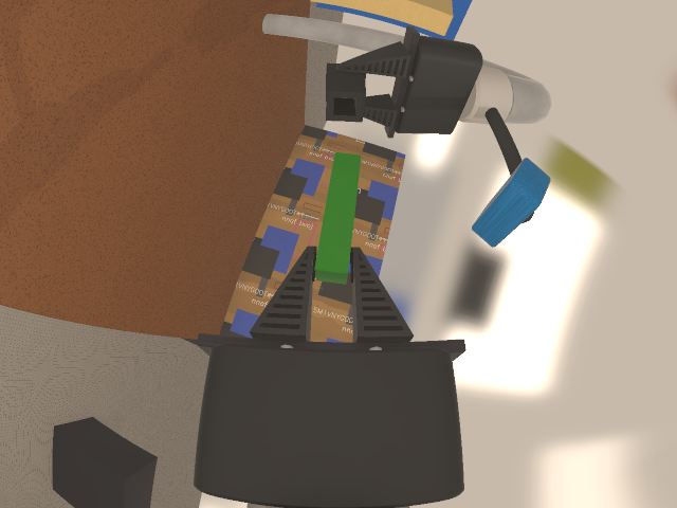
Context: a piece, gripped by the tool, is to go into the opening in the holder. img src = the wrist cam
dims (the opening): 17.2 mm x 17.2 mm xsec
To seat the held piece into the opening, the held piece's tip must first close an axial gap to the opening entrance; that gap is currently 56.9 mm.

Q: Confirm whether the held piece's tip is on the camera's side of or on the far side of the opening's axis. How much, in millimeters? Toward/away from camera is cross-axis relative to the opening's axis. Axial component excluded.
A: 1 mm to the far side
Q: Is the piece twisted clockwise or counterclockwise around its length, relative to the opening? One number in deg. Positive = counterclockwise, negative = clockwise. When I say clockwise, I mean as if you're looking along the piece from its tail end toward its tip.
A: +0.8
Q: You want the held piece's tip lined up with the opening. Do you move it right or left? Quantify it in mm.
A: 2 mm left
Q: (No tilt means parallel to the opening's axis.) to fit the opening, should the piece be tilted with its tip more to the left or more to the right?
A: left
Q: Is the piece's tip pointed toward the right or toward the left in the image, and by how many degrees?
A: Toward the right, 6.1°
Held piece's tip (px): [347, 161]
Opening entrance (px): [345, 107]
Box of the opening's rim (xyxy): [333, 98, 357, 116]
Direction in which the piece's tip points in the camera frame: [0.12, -0.91, 0.41]
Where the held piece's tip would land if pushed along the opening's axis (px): [347, 108]
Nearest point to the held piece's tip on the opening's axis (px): [345, 160]
